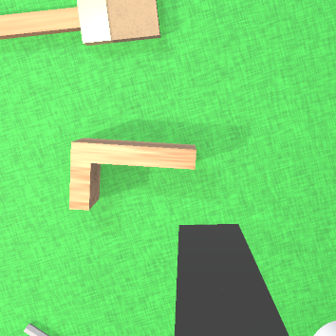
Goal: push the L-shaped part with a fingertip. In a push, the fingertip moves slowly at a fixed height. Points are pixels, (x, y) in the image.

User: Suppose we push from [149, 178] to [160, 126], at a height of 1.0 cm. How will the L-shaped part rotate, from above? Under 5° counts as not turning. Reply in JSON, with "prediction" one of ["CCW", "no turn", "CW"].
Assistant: {"prediction": "CCW"}

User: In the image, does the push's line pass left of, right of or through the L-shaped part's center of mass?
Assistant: Right of it
